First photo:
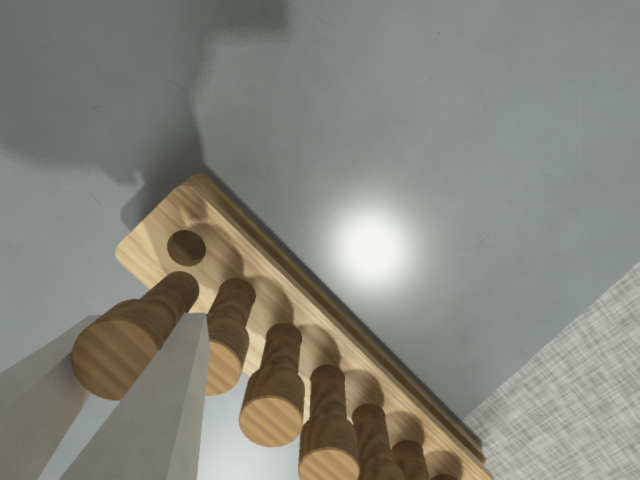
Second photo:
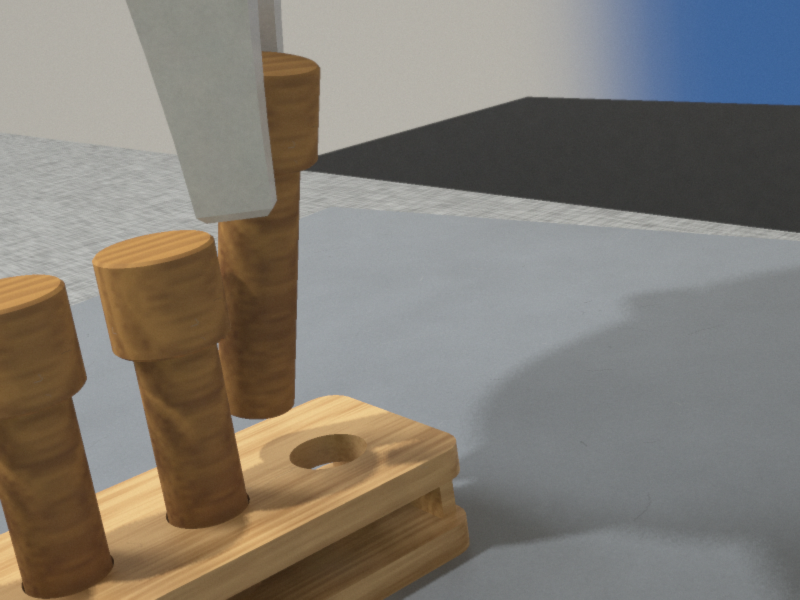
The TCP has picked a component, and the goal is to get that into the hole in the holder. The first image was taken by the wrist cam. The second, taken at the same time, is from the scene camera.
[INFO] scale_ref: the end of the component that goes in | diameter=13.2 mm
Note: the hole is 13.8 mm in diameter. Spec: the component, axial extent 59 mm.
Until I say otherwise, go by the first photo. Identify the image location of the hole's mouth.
[186, 248]
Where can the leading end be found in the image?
[179, 290]
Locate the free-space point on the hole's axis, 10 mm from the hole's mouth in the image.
[177, 259]
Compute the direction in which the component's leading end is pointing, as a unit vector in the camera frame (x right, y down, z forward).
[-0.08, -0.14, 0.99]
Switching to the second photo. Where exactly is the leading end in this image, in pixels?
[256, 400]
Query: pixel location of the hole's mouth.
[328, 451]
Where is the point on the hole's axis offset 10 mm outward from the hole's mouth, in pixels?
[319, 399]
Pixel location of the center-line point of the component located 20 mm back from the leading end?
[257, 295]
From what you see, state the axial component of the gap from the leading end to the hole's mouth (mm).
10.9
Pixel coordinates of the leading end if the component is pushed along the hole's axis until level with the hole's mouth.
[267, 456]
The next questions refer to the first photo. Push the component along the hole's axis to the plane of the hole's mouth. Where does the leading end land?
[188, 276]
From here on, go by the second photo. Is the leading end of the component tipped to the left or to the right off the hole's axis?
Left
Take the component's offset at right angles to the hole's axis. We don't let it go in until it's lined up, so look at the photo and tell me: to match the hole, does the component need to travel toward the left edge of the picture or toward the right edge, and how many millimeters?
Toward the right edge, 10.7 mm
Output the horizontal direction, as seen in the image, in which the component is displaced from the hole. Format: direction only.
left
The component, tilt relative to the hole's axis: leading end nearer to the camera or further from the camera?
Further
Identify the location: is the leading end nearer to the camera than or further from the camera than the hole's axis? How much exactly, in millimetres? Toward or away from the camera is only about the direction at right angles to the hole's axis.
2.4 mm further
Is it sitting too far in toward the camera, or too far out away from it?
Too far out away from it
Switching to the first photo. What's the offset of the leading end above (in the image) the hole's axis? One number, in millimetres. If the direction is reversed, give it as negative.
-11.0
